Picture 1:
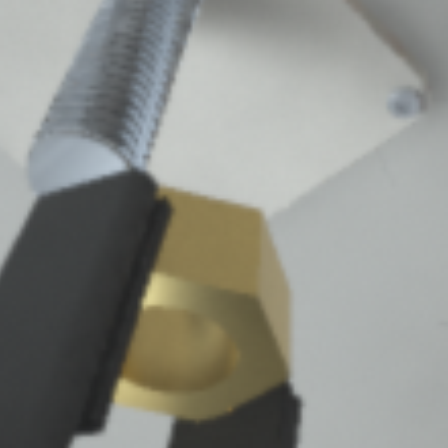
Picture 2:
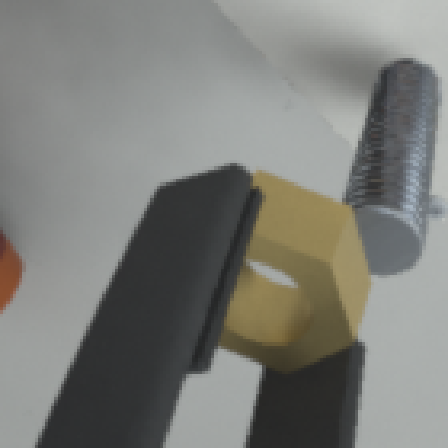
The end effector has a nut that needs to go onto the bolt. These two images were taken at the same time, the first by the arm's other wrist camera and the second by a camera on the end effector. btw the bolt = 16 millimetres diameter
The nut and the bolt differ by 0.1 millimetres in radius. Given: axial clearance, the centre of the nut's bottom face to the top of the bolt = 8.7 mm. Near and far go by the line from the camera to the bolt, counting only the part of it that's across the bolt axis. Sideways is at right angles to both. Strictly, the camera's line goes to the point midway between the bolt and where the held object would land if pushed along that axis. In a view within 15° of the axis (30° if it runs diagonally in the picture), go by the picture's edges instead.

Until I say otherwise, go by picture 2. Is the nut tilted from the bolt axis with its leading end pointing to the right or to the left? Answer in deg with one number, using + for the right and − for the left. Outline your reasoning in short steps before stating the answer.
Leading end at (284, 247)
10 mm back along its center line: (265, 288)
If it were straight, that would be at (269, 291)
The difference has a component of 4.5 px to the left
At about 6.83 px/mm, that's 4.5 / 6.83 = 0.7 mm
Its back end leans asin(0.7 / 10) = 4° that way, so its leading end points to the right
Answer: 4
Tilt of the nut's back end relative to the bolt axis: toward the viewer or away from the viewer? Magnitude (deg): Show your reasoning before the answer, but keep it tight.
Leading end at (284, 247)
10 mm back along its center line: (265, 288)
If it were straight, that would be at (269, 291)
The difference has a component of 1.3 px toward the viewer
At about 4.56 px/mm, that's 1.3 / 4.56 = 0.3 mm
Its back end leans asin(0.3 / 10) = 2° that way, so its leading end points away from the viewer
Answer: 2° toward
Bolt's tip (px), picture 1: (80, 181)
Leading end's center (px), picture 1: (176, 265)
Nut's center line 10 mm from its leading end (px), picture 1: (168, 327)
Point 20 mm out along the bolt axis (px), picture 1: (39, 292)
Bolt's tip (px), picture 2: (377, 245)
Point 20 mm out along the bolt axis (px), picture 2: (361, 332)
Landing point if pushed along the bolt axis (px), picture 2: (296, 213)
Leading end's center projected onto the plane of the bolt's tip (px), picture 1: (186, 218)
